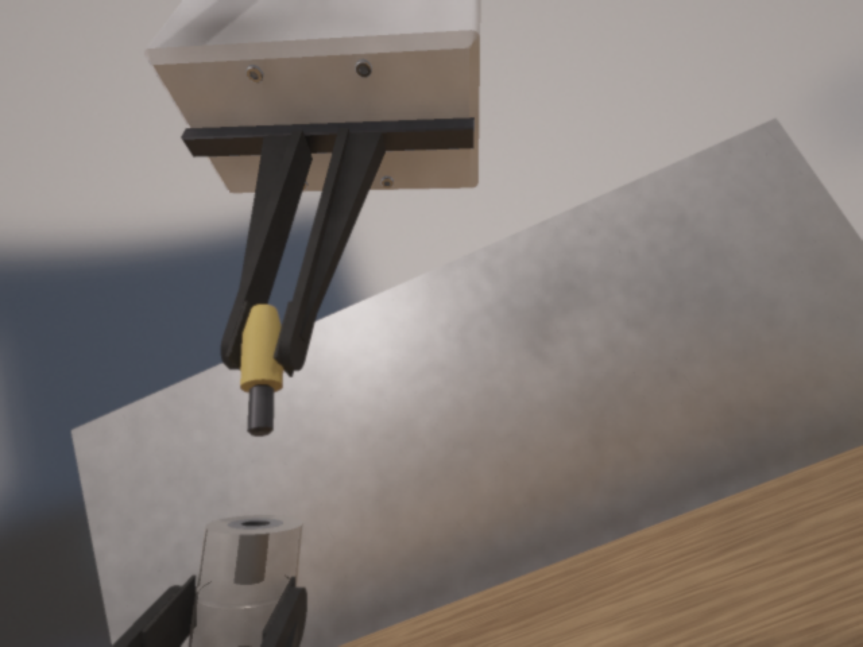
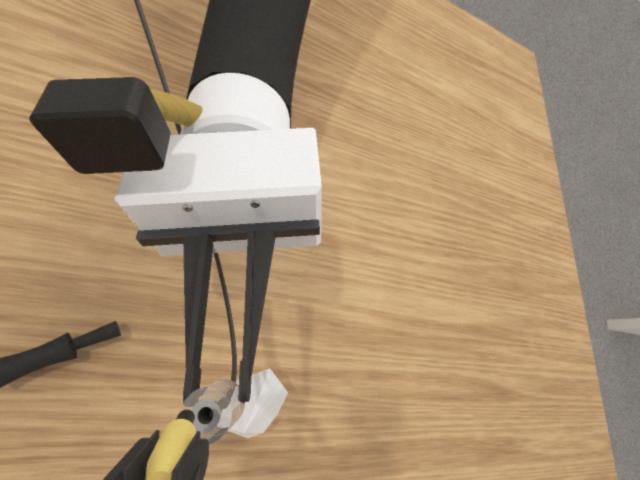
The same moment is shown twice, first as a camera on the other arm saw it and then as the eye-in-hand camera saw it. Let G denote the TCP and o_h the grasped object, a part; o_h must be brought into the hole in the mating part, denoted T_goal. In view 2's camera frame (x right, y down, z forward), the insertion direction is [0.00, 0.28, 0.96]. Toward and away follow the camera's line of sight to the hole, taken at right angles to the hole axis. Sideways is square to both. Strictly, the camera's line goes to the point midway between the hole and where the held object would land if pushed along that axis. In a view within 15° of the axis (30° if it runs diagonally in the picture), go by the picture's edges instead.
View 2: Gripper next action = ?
Swing the part's tail end 12° left and 14° toward the top of the picture, pivoting on its leading end. Move the part 0.0035 m toward the bottom of the picture. Then guide it straight in.
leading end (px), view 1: (260,434)
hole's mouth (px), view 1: (255,523)
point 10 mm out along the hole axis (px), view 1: (261,475)
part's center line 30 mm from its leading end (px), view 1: (264,316)
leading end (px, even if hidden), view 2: (186,416)
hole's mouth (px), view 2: (205,415)
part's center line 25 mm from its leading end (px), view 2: (166,466)
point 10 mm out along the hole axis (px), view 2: (195,422)
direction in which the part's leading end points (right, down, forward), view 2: [-0.20, 0.04, 0.98]
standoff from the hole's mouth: 0.0188 m
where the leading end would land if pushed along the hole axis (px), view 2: (205,405)
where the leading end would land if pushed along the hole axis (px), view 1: (249,527)
